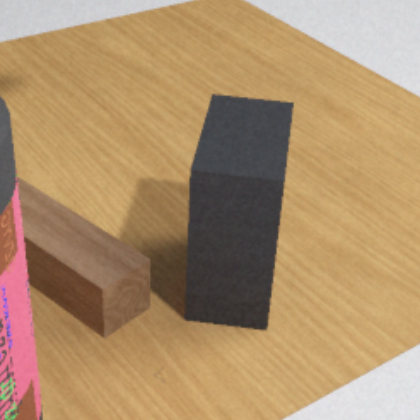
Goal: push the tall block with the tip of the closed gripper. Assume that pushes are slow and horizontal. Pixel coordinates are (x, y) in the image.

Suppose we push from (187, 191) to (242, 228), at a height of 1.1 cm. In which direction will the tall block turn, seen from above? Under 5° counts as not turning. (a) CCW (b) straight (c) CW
c
